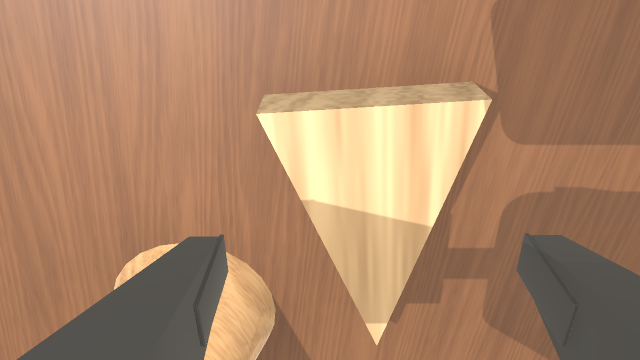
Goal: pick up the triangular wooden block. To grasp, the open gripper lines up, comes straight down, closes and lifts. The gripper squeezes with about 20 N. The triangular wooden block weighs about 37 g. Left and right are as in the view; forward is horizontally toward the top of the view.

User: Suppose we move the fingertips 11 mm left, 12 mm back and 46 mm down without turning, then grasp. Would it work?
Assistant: No

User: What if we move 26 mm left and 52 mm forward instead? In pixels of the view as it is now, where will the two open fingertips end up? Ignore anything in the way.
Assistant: [58, 20] and [432, 14]

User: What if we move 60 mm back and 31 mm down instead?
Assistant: [259, 338] and [453, 338]

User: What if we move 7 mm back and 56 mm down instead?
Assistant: [259, 173] and [456, 172]

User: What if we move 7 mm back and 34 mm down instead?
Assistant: [250, 206] and [473, 205]
